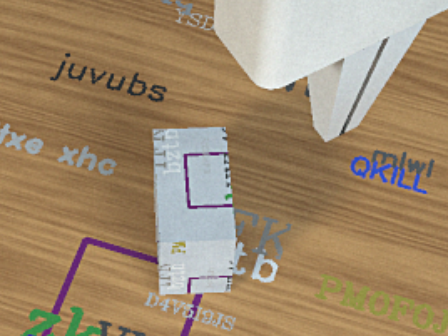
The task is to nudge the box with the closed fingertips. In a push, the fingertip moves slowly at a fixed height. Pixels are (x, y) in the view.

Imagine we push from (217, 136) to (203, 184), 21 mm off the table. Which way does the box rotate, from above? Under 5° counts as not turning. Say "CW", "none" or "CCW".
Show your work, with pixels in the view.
In the view, it goes mostly down.
The center of mass is at (192, 211). Projected to the push's height, it's at (191, 218).
The push's line passes through the center of mass.
Pushing down, through the center of mass, slides it with almost no turn.
Answer: none
